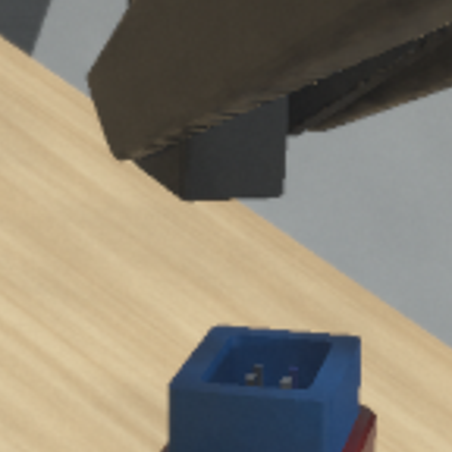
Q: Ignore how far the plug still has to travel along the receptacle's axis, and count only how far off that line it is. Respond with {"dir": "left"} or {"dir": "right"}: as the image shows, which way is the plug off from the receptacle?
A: {"dir": "left"}
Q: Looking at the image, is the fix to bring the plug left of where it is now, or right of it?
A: The fix is to bring it right.
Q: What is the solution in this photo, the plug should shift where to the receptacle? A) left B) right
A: B
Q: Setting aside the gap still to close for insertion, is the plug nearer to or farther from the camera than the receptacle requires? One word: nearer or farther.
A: nearer
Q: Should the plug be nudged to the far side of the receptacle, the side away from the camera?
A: Yes
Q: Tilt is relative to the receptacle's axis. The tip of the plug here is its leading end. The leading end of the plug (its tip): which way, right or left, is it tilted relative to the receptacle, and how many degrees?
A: Left, 2°
